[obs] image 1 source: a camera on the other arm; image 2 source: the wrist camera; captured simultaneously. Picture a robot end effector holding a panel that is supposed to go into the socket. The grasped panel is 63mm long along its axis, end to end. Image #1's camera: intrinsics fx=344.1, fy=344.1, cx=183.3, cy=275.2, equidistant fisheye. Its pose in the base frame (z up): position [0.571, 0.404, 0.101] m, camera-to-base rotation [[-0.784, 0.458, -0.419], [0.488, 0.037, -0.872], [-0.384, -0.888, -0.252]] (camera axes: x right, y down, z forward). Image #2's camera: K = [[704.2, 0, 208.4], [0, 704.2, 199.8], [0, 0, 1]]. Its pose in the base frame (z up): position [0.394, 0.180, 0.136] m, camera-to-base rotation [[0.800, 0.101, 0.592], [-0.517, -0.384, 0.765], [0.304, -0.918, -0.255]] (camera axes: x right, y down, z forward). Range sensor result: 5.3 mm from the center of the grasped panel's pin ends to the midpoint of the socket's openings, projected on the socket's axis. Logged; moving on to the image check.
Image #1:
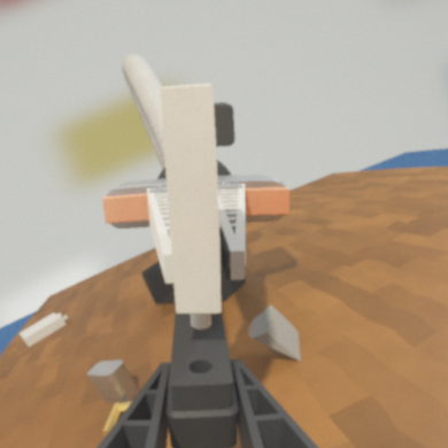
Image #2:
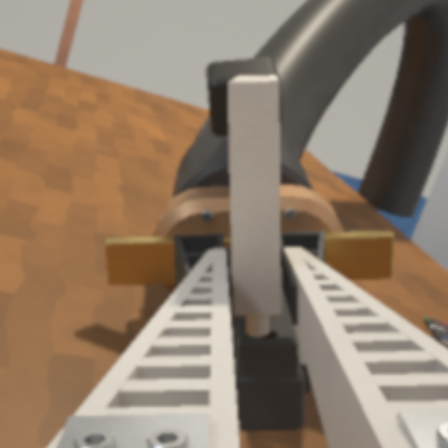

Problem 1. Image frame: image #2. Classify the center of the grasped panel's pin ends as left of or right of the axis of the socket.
Left

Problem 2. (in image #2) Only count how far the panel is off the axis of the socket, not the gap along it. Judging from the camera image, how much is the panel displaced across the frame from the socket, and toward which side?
1.2 mm toward the left

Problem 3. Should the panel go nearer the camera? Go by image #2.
No

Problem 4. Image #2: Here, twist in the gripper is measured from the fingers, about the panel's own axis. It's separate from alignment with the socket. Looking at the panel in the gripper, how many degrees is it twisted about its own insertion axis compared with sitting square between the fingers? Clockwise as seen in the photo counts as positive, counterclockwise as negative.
4.5°

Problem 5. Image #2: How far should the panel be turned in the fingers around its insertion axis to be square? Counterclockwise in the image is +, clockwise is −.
4.5°

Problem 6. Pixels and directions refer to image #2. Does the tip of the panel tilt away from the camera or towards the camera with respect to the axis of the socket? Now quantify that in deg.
0.0 degrees

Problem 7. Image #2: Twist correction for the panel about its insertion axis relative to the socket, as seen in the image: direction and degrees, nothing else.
counterclockwise 4.5°

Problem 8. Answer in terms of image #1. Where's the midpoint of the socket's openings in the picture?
(199, 334)

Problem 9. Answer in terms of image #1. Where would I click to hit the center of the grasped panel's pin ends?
(203, 301)

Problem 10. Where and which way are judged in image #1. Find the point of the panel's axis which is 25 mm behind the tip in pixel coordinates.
(200, 226)

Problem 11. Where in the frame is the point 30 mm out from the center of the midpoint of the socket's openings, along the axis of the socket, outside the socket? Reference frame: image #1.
(194, 237)

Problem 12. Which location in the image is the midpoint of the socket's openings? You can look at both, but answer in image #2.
(262, 313)

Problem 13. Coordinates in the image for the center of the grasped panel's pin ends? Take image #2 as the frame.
(258, 311)

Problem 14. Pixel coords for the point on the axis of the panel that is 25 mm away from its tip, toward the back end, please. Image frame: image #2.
(257, 222)

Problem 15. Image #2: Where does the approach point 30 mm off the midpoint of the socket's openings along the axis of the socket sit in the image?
(261, 213)

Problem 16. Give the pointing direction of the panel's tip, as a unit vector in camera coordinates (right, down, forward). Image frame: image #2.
[0.03, 0.98, 0.19]

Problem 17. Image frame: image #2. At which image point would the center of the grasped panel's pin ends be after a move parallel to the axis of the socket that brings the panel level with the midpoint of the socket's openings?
(259, 329)

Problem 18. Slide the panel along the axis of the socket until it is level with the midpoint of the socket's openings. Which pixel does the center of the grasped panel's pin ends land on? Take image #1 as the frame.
(204, 315)
